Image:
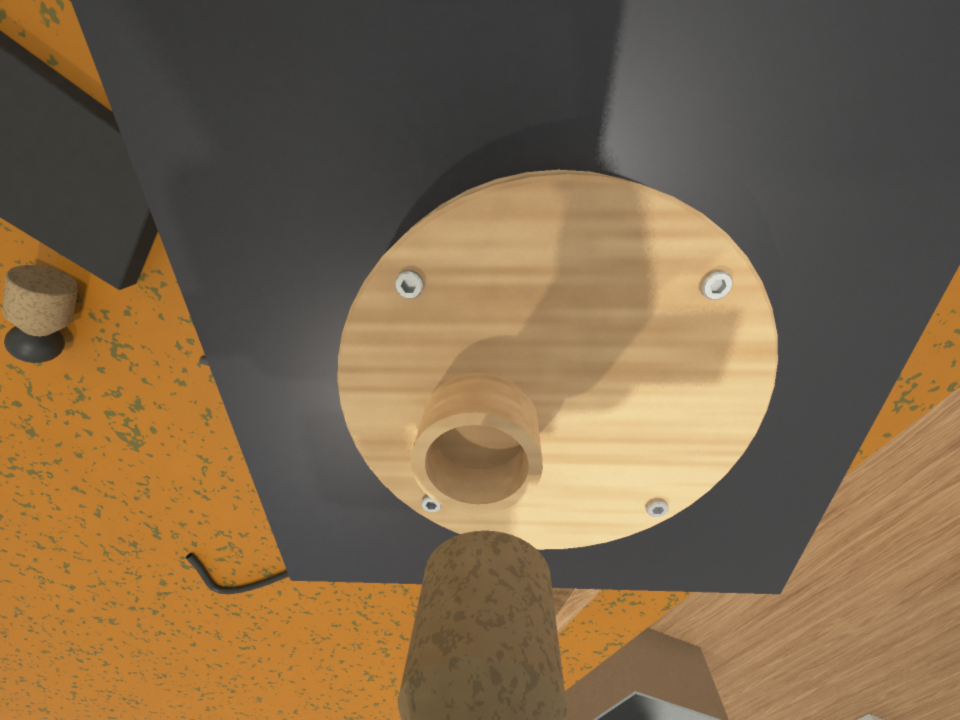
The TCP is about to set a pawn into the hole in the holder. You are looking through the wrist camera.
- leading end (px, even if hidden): (487, 576)
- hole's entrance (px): (476, 467)
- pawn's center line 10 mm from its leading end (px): (485, 631)
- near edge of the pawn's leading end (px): (490, 530)
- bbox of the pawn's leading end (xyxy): [428, 530, 547, 616]
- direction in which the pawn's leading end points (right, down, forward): [0.04, -0.38, 0.92]
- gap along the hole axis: 22.1 mm
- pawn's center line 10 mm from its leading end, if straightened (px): (485, 636)
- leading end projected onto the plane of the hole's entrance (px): (490, 484)

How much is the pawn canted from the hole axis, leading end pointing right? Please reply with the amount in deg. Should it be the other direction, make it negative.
0

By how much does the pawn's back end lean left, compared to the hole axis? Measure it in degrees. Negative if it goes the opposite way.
0

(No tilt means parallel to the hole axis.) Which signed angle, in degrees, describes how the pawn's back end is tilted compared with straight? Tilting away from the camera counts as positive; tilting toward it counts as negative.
-6°

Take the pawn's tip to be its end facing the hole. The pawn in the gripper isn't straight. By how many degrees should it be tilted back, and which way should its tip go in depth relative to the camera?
6°, tip toward the camera

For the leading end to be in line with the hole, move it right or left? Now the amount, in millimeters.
3.4 mm left

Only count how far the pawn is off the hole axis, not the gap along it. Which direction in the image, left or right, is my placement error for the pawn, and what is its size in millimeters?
Right, 3.4 mm

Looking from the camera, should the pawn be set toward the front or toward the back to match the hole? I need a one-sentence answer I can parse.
It should be set toward the front.
